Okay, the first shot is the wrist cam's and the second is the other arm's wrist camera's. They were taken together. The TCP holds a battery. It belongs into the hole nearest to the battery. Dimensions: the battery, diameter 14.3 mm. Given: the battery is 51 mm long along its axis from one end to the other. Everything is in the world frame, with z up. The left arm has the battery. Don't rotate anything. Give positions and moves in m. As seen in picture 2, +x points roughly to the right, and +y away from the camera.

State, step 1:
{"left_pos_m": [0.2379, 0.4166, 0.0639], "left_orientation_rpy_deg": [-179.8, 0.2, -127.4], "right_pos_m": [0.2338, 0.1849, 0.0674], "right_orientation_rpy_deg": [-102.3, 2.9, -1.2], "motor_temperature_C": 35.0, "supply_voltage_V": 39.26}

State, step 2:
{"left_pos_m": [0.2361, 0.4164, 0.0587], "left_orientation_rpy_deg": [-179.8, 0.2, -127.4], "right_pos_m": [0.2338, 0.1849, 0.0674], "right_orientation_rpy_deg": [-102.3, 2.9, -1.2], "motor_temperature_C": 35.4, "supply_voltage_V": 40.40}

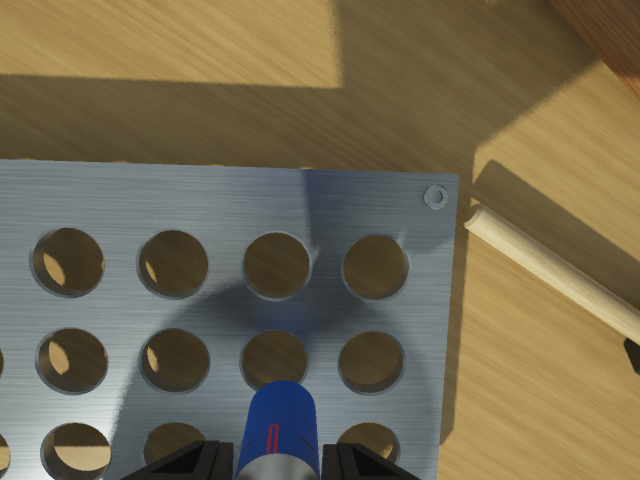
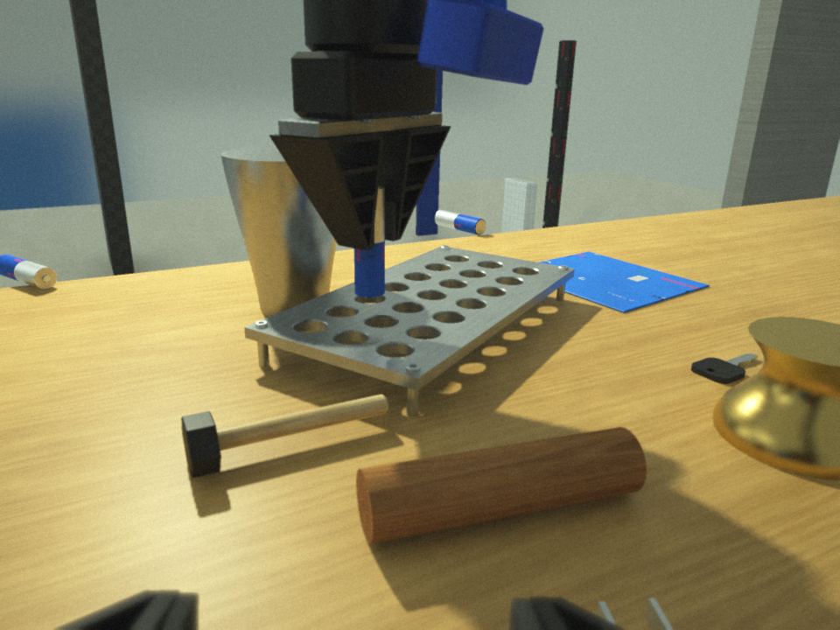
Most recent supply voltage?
40.40 V
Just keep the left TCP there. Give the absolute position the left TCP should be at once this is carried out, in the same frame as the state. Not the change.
[0.2361, 0.4164, 0.0587]
